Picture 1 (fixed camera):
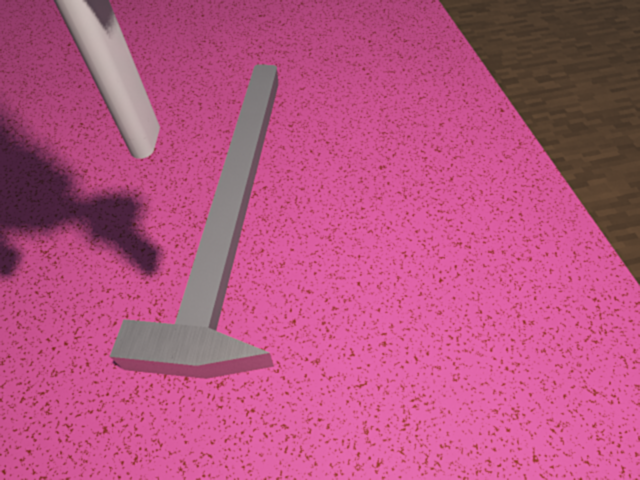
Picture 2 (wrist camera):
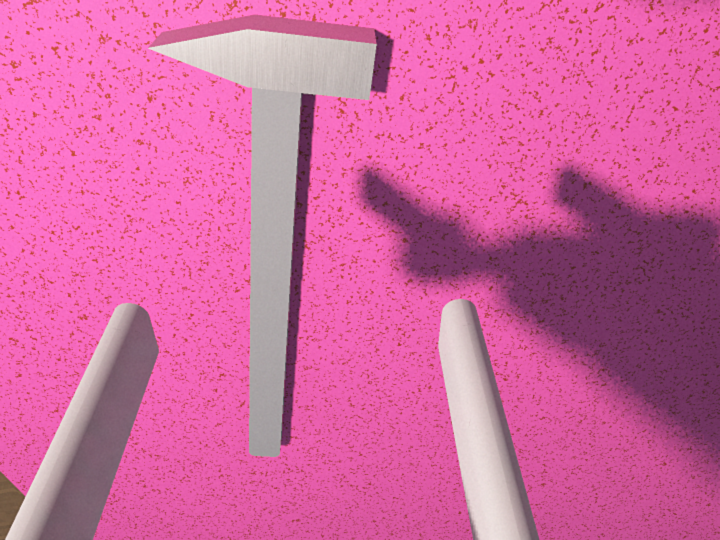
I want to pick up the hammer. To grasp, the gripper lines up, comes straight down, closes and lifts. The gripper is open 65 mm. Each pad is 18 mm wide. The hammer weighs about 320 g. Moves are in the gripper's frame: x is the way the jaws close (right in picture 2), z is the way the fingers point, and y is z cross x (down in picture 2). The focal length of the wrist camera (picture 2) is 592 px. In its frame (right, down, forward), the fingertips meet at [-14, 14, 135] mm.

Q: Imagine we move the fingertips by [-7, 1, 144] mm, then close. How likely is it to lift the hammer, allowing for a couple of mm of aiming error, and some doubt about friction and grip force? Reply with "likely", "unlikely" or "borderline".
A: borderline

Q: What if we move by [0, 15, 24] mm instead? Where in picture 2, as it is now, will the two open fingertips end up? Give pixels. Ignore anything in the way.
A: [188, 311] and [424, 308]

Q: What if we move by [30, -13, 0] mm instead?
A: [284, 285] and [584, 282]

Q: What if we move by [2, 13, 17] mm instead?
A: [188, 322] and [433, 319]

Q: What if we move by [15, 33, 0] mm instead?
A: [240, 423] and [487, 419]

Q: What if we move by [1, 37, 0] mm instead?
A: [189, 435] and [433, 431]

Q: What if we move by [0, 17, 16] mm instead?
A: [182, 337] and [427, 334]

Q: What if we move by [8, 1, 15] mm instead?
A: [203, 291] and [462, 288]

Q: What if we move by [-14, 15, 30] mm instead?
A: [142, 297] and [372, 294]
